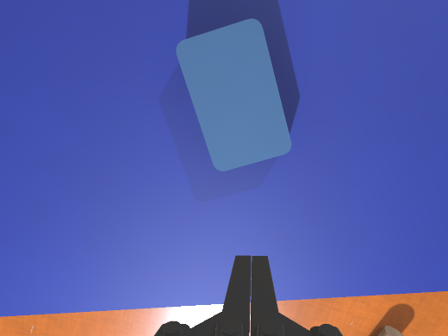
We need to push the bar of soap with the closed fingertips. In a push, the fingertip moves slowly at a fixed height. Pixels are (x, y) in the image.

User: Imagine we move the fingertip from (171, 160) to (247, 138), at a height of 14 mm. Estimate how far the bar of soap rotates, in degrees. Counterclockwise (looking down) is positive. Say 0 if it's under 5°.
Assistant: 30
